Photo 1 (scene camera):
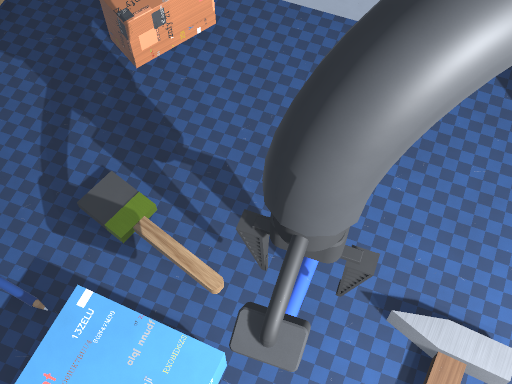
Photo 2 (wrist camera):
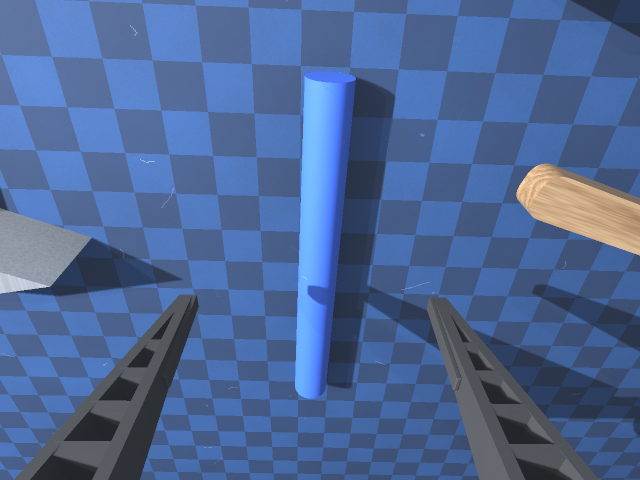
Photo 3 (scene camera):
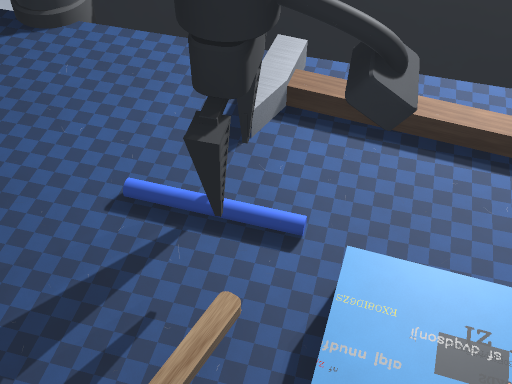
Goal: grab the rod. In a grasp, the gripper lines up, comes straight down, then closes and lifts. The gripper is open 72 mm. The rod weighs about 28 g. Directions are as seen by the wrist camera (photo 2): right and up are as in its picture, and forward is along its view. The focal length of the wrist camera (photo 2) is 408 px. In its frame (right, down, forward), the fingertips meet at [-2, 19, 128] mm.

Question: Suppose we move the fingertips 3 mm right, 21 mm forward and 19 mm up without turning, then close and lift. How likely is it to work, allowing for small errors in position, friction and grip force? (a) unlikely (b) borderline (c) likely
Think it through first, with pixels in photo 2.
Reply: Open fingertips: [224, 240] and [422, 243]
Their height above the table: 20 mm
Way in: clear.
Between the pads: nothing. They close 3 mm short of it.
Answer: a
